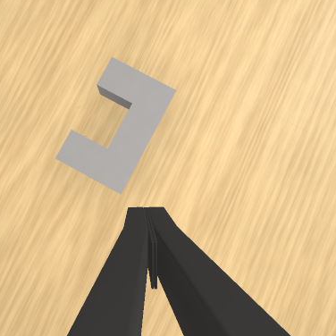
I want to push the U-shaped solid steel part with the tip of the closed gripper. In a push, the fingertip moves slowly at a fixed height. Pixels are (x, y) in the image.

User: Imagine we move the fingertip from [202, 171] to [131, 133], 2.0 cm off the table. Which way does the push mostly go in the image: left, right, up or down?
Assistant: left

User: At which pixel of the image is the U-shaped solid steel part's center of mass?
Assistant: [121, 129]

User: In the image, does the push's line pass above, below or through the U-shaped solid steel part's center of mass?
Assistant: Through it

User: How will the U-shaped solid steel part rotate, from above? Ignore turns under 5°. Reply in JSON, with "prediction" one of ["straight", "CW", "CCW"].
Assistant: {"prediction": "straight"}
